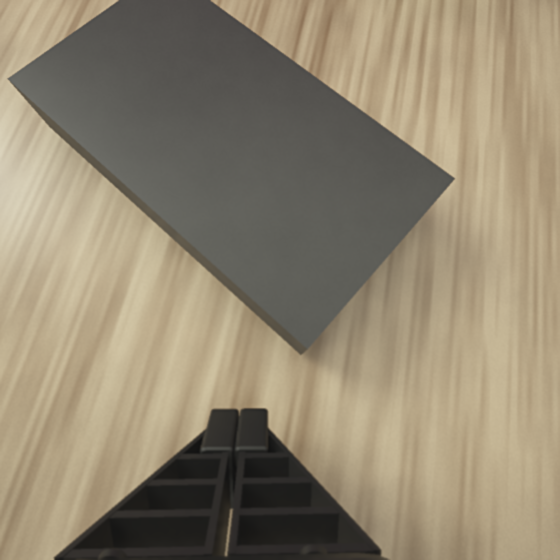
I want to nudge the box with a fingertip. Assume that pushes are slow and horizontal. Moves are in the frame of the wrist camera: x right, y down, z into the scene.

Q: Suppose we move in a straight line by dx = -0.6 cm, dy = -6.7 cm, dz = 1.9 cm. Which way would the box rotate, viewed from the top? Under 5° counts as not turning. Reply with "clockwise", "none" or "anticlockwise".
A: anticlockwise
